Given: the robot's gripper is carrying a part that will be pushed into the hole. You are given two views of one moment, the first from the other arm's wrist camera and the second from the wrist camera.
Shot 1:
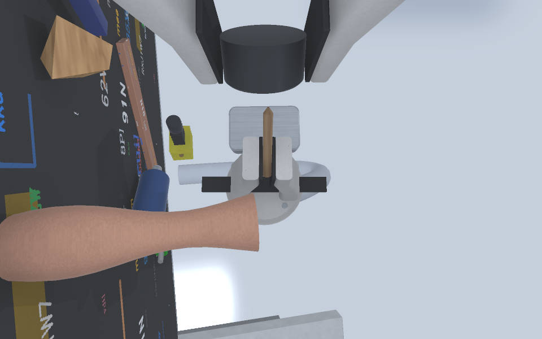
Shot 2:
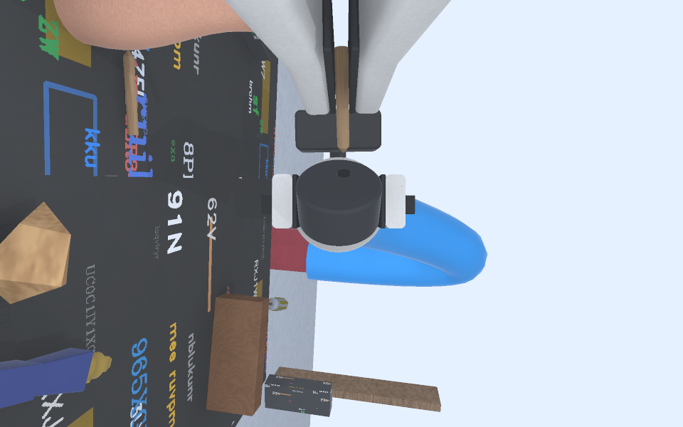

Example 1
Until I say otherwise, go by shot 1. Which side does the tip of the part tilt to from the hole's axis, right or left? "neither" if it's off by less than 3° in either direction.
neither
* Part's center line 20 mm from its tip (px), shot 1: (267, 146)
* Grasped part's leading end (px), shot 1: (268, 107)
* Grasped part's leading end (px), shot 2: (343, 151)
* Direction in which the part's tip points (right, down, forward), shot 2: [0.02, 0.75, 0.66]
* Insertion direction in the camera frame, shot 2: [-0.01, 0.74, 0.67]
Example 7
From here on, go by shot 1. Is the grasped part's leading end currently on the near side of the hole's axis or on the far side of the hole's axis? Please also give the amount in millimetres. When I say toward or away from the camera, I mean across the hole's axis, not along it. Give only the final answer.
2.1 mm to the far side
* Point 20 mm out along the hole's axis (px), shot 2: (344, 128)
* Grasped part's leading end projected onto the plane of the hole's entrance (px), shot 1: (268, 82)
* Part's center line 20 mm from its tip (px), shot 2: (342, 101)
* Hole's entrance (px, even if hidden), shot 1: (268, 84)
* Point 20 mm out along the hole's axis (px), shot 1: (269, 127)
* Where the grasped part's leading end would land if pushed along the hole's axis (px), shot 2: (343, 175)
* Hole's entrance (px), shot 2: (343, 172)
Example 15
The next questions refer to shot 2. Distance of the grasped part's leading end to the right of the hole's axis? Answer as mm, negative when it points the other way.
-0.2
